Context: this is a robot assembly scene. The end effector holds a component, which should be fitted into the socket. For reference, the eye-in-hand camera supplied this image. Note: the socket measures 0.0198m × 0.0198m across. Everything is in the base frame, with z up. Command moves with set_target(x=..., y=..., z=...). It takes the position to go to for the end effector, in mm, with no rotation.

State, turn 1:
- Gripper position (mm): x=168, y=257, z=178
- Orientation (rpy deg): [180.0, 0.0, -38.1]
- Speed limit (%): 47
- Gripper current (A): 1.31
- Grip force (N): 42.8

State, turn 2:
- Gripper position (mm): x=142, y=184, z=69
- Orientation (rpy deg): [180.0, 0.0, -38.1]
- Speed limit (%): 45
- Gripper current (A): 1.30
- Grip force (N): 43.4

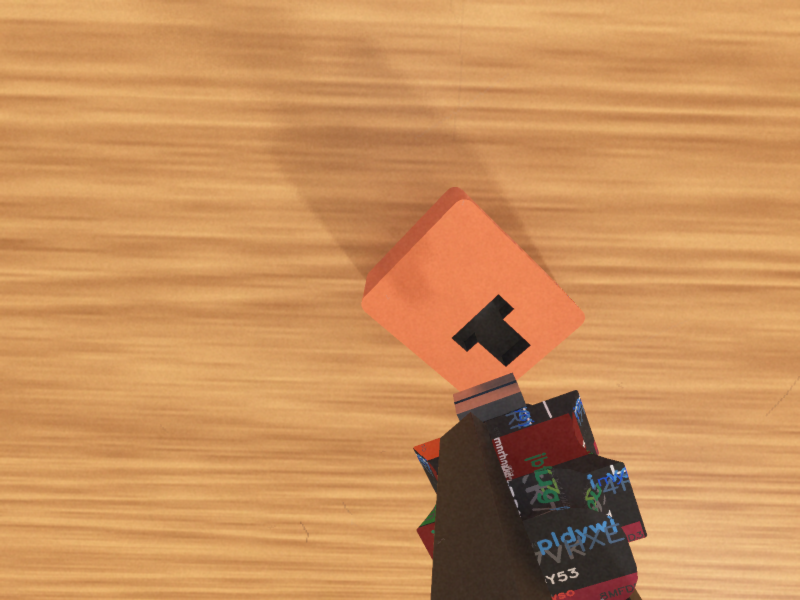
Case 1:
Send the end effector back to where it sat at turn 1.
set_target(x=168, y=257, z=178)
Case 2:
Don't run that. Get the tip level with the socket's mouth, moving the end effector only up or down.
set_target(x=142, y=184, z=50)
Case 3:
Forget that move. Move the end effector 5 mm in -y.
set_target(x=142, y=179, z=69)
